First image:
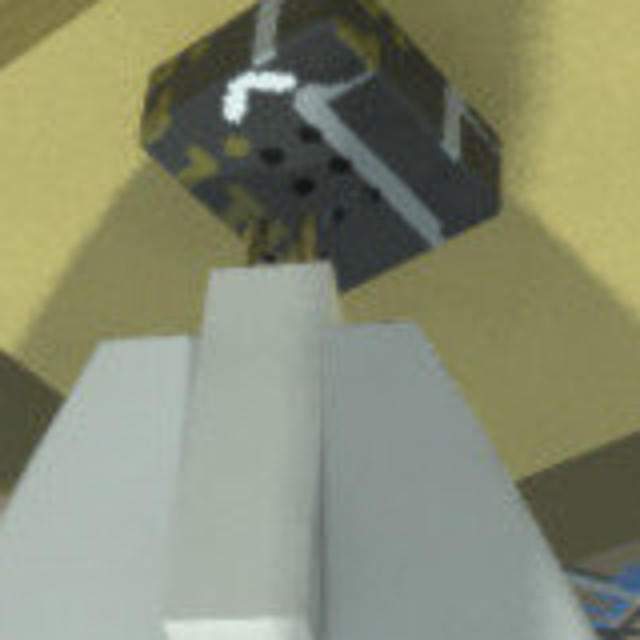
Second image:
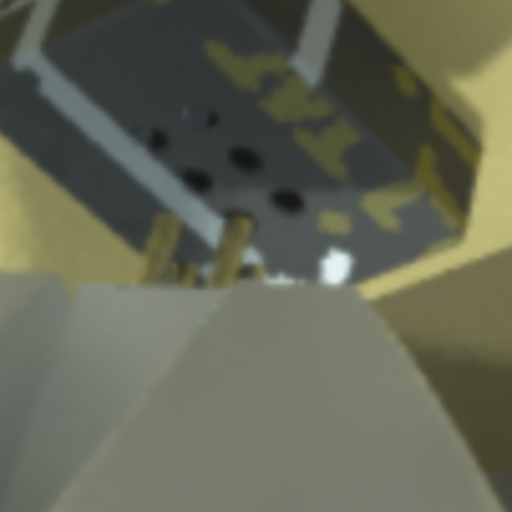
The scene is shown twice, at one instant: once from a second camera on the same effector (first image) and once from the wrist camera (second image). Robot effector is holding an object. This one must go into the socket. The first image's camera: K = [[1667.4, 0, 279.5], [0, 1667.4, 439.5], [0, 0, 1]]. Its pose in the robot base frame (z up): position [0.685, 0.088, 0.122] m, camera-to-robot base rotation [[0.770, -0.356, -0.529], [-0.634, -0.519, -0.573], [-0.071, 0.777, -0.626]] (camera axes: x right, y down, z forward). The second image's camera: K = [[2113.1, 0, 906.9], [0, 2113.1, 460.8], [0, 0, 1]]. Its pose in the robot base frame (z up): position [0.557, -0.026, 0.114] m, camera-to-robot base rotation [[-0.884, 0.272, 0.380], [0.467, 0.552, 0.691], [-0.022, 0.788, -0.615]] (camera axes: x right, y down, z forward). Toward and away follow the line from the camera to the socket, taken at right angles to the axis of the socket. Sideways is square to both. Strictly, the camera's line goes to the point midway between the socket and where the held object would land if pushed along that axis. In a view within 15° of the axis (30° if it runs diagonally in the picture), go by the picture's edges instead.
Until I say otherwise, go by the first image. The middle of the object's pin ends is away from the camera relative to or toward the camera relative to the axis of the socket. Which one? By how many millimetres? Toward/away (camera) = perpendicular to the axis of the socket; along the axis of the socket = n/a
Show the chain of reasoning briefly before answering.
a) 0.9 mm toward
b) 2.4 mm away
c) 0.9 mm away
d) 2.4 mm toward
The first image: leading end at [291, 257], socket at [321, 177]
The second image: leading end at [220, 270], socket at [219, 172]
Let g be the gap along the axis, d the offset away from the first image's camera, and s the offset to the right in the first image
s ≈ -1.7 mm
In the first image it looks 5.7 mm out along the axis: 0.67 g + 0.74 d + 0.01 s = 5.7
In the second image it looks 4.8 mm out along the axis: 0.74 g - 0.66 d + 0.13 s = 4.8
Solving: g = 7.6 mm, d = 0.9 mm
=> c

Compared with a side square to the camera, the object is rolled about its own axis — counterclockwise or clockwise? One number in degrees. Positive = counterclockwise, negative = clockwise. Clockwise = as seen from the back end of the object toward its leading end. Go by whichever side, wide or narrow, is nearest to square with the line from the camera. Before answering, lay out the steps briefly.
Across its leading end, its midline runs from [260, 260] to [322, 255]
Square to the camera, that would run from [259, 254] to [322, 260]
So it's rolled about 13° counterclockwise
=> +13

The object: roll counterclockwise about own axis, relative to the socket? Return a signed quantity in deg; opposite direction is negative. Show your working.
Across its leading end, its midline runs from [260, 260] to [322, 255]
Matched to the socket, that would run from [267, 270] to [316, 244]
So it's rolled about 30° clockwise
=> -30
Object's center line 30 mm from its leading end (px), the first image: [257, 619]
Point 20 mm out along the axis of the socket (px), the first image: [304, 386]
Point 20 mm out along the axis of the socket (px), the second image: [128, 461]
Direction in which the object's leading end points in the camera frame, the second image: [0.02, -0.79, 0.62]
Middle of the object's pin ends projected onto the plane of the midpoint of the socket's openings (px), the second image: [250, 168]
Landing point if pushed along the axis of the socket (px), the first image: [298, 184]
